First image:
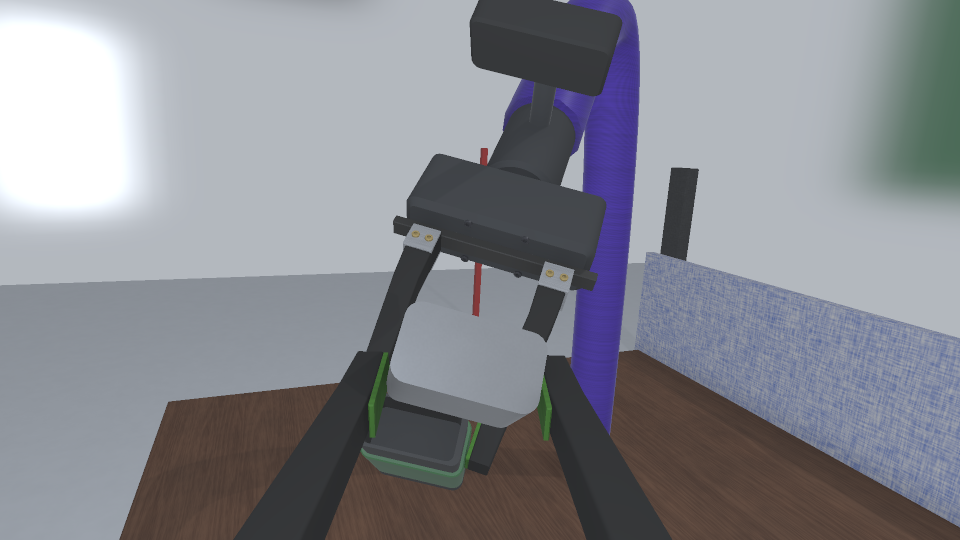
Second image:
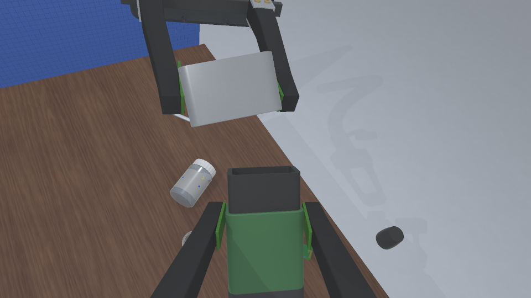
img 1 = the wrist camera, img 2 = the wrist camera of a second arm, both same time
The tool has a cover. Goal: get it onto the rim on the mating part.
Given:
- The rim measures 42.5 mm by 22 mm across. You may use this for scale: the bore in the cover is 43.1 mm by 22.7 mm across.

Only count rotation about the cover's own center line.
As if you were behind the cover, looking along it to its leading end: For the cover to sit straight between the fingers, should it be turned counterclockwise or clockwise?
counterclockwise
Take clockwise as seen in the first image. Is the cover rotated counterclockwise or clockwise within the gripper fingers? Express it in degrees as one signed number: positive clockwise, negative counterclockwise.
12
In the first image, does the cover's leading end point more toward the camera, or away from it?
away
